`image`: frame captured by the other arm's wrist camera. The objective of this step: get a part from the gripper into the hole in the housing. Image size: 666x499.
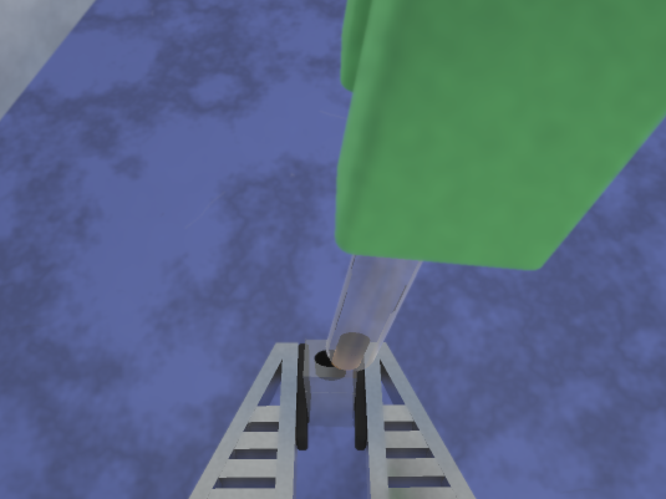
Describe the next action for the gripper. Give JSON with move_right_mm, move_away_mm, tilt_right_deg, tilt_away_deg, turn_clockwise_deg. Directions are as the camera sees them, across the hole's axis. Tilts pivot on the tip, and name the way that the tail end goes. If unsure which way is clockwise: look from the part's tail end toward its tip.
{"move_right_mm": -2.1, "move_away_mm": 0.8, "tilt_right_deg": -7, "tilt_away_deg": 0, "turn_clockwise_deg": 0}

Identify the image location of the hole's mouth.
(330, 358)

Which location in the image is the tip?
(345, 363)

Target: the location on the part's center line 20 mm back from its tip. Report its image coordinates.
(369, 302)

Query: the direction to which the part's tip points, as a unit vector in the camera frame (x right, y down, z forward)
[-0.12, 0.56, 0.82]

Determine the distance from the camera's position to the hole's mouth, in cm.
9.2 cm

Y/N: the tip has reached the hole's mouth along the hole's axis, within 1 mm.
Yes

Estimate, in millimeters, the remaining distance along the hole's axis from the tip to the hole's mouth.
0.3 mm

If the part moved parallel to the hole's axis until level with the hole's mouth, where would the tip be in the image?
(345, 364)

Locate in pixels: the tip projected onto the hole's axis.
(330, 357)
